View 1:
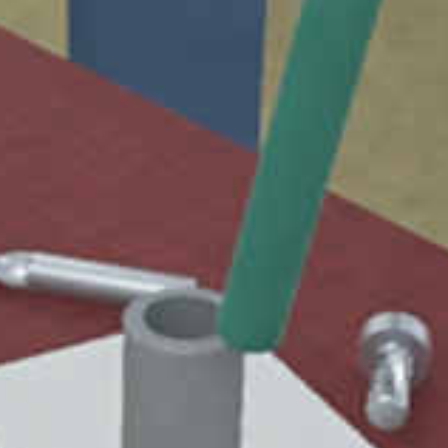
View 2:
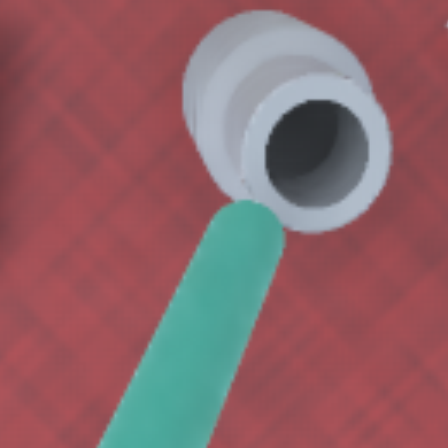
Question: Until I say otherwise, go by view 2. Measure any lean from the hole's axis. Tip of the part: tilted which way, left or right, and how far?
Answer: 12° to the right

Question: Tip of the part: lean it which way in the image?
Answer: Left

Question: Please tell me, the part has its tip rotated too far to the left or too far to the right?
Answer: Too far to the right.

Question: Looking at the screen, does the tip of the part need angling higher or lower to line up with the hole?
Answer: Lower

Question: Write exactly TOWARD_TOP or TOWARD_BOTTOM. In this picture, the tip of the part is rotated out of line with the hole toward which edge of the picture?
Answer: TOWARD_TOP

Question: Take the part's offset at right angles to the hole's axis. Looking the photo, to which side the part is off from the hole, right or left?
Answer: Left

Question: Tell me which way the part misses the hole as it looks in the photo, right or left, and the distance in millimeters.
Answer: Left, 8.4 millimeters

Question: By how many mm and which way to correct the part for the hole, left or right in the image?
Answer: 8.4 mm right

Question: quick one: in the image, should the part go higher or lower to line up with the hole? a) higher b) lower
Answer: a
